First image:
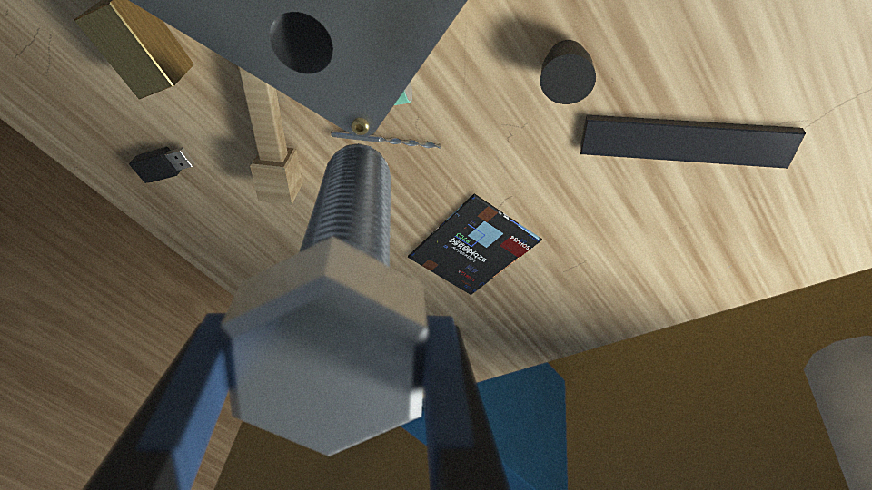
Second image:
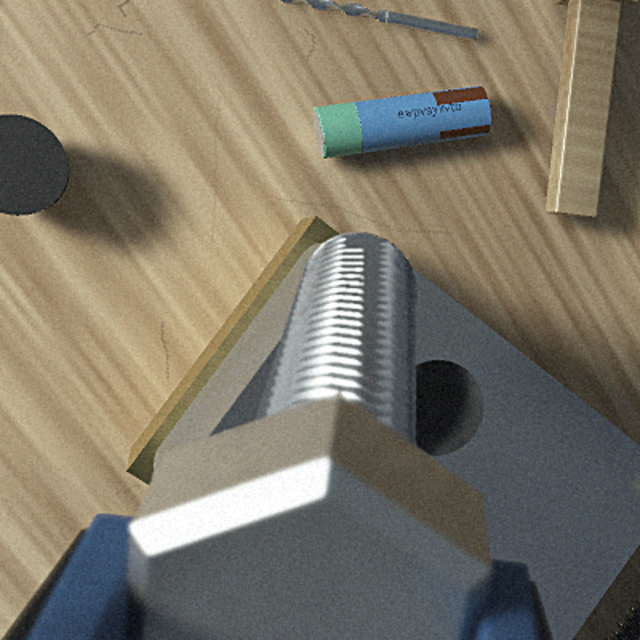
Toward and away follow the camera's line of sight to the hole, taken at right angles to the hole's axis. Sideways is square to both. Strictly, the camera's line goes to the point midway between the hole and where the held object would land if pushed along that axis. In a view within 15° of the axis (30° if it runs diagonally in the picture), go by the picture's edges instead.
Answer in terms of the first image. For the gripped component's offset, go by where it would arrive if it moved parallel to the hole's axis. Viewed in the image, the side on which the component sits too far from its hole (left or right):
Right
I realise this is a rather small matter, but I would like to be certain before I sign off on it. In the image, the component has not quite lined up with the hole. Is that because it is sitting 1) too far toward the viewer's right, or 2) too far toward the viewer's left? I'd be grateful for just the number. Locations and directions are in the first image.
1
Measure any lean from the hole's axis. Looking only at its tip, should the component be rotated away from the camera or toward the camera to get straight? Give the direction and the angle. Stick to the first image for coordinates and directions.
Toward the camera, 21°
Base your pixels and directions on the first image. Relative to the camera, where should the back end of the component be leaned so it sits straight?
Away from the camera
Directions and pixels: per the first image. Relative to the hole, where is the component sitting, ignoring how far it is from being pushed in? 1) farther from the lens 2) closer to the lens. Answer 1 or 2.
1
